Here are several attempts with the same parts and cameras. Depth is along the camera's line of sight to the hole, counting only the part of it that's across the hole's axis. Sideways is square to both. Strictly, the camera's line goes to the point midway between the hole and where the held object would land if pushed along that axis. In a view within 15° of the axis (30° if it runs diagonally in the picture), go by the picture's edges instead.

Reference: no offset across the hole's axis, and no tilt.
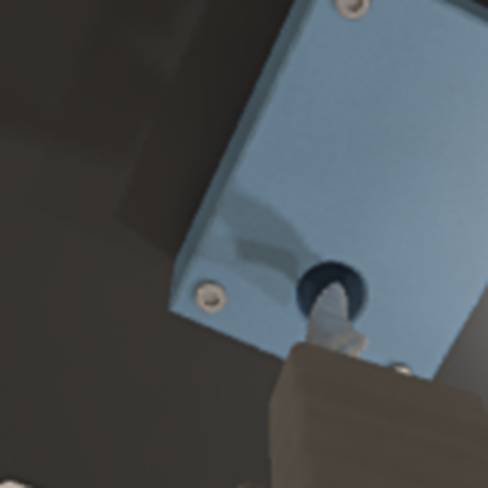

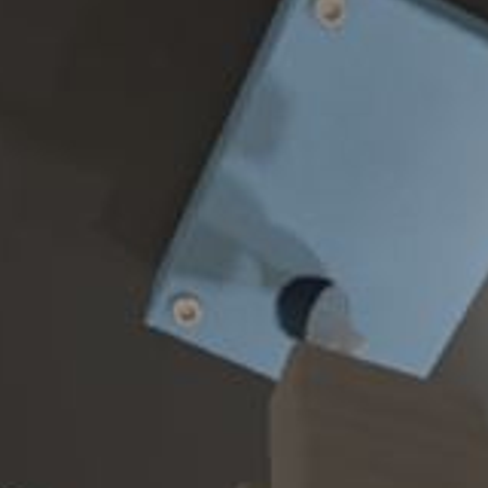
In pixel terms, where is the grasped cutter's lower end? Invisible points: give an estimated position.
(332, 311)

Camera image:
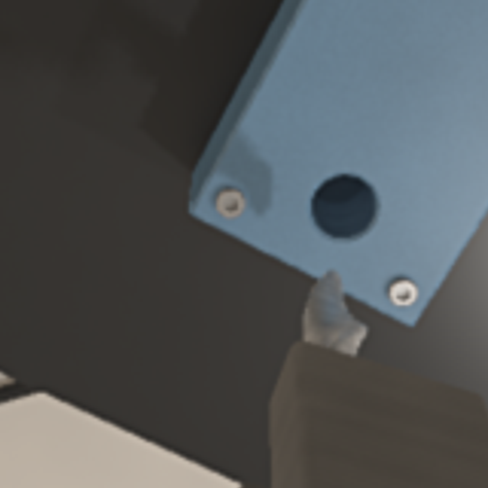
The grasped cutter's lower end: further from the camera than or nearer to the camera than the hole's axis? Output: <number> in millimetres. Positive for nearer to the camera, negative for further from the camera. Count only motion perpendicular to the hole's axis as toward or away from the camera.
-6
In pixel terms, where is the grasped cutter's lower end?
(329, 297)

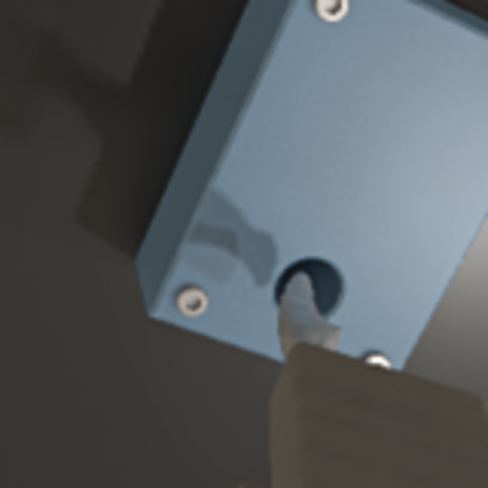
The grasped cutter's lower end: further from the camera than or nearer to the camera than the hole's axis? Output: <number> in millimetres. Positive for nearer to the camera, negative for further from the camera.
4
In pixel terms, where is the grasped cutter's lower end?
(298, 300)

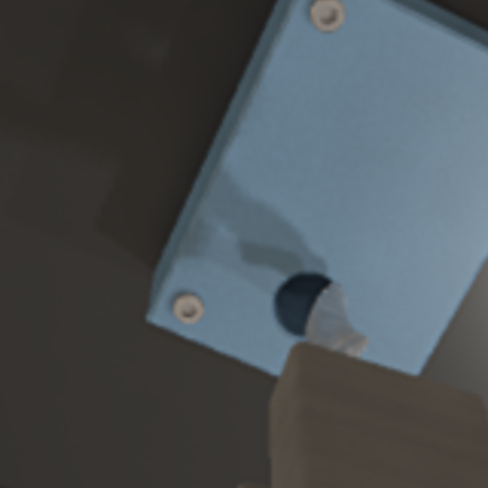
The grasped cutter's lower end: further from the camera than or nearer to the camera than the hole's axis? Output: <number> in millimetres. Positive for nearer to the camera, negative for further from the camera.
1
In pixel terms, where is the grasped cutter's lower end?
(332, 311)

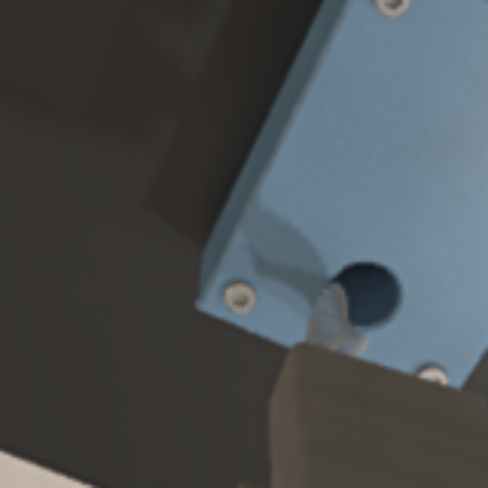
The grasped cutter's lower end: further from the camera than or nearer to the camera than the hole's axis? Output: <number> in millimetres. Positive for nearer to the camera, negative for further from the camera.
-1
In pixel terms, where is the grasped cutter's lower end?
(332, 311)

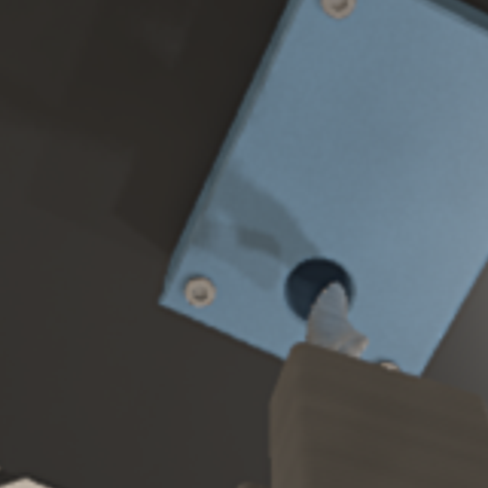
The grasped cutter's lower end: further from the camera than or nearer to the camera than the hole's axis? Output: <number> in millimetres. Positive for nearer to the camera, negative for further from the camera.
0
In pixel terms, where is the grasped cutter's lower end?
(332, 311)

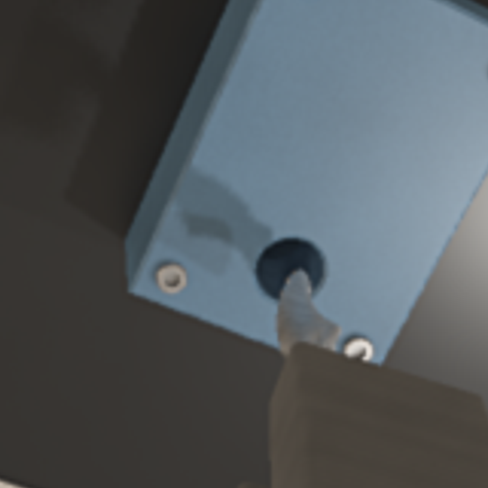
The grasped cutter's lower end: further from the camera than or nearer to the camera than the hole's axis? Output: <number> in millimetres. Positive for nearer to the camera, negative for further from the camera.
0
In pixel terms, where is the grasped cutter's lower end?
(296, 297)
